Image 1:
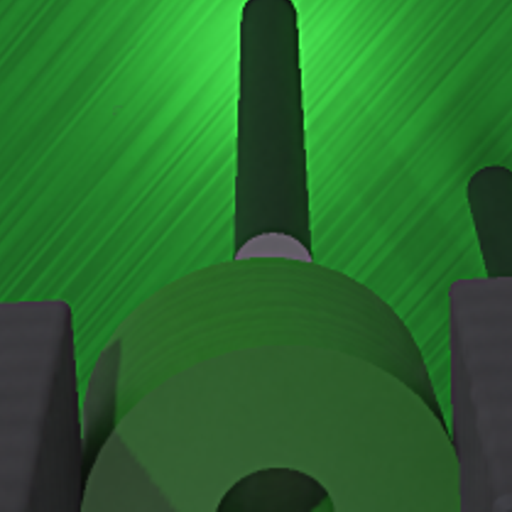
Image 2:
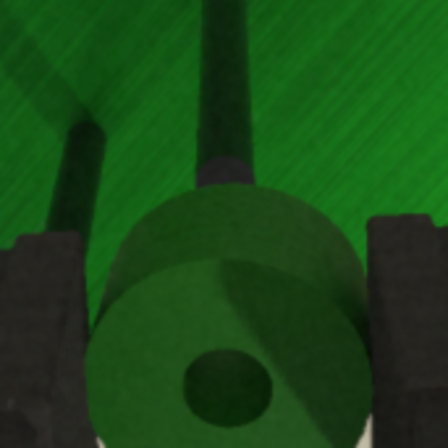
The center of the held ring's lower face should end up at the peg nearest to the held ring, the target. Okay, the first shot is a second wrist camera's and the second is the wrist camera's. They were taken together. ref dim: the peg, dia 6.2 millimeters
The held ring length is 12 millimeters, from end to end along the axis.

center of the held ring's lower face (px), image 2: [238, 301]
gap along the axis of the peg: 21.9 mm
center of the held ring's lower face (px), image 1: [258, 418]
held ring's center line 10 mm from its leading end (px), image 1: [271, 501]
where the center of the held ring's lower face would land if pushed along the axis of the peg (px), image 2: [235, 183]
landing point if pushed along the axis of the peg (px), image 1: [258, 271]
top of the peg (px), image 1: [272, 270]
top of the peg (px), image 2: [225, 183]

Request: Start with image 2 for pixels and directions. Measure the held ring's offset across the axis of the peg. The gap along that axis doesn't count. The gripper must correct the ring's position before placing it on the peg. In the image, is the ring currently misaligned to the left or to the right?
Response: To the right

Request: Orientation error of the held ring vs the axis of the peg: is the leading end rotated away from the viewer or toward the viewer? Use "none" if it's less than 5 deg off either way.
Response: none

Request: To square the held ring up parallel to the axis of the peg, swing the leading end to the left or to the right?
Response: left

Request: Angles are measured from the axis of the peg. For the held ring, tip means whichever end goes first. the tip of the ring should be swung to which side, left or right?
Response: left
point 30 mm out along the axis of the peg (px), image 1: [275, 484]
